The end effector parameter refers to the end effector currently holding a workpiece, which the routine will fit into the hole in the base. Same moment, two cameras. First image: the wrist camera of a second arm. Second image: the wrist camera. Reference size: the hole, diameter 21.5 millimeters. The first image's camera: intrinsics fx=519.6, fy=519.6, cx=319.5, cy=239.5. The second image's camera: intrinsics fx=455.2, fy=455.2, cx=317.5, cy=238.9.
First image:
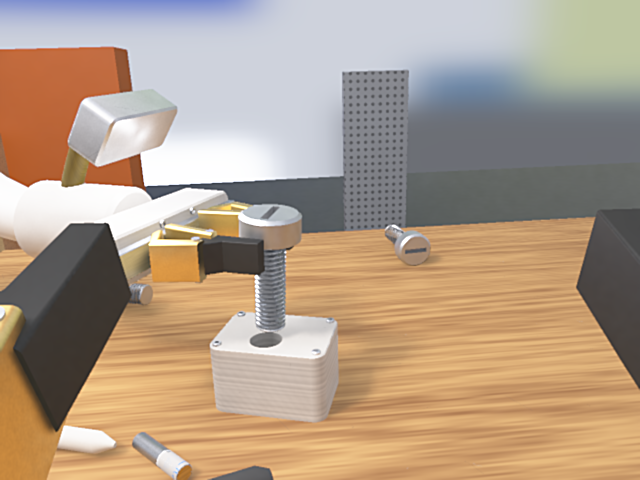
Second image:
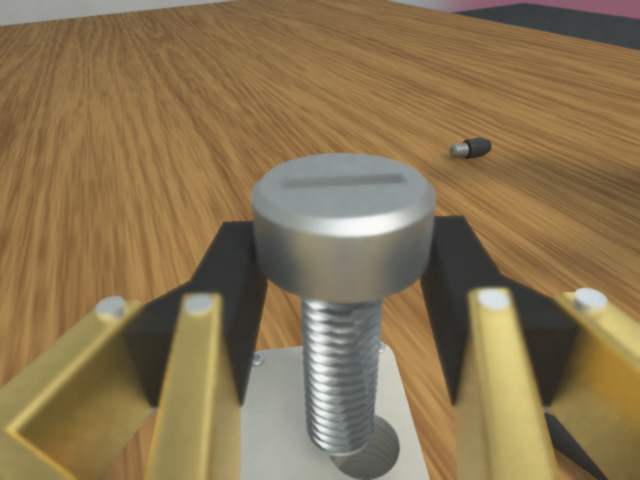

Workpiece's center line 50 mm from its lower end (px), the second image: (341, 289)
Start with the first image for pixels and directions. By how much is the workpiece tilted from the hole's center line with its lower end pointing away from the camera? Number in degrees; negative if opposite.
3
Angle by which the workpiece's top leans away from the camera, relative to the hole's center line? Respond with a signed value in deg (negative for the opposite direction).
-3
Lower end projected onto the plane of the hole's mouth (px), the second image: (340, 442)
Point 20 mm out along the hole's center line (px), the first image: (264, 311)
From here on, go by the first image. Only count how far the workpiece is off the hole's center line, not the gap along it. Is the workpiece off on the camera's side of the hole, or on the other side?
the other side
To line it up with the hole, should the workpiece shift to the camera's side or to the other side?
the camera's side
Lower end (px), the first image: (270, 325)
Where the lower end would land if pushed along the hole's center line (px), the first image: (271, 335)
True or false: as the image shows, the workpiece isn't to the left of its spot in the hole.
True
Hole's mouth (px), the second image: (363, 443)
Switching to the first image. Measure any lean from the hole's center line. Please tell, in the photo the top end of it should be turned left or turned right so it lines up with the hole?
left
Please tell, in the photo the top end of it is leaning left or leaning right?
right
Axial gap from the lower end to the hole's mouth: 7.2 mm
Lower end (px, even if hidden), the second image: (340, 427)
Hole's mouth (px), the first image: (266, 339)
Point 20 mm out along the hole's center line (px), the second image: (363, 402)
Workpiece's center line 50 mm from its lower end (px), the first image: (270, 254)
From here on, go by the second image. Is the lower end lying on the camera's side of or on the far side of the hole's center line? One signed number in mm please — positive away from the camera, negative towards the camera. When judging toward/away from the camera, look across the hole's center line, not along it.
0.5
